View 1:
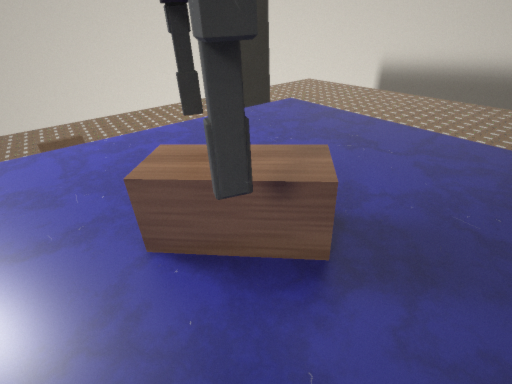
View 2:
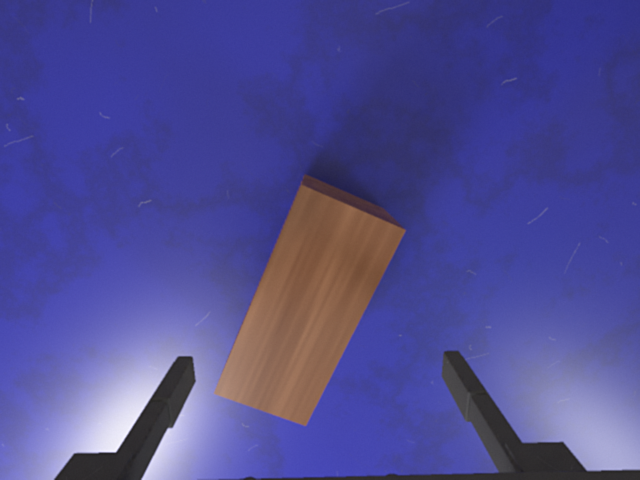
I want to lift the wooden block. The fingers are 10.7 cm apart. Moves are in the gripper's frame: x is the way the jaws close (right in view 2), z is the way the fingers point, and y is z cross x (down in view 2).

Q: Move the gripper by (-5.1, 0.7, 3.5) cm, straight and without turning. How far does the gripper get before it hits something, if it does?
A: About 4.9 cm
